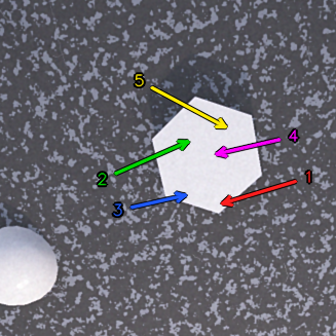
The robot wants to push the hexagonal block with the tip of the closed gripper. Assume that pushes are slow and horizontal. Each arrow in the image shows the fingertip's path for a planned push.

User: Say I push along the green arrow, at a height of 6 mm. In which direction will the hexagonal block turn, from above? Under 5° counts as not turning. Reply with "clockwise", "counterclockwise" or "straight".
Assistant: clockwise

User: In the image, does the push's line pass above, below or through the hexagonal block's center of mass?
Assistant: Above it

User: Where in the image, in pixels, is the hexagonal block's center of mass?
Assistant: [206, 157]

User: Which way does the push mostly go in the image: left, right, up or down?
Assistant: right

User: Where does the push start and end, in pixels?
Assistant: From [115, 173] to [187, 141]
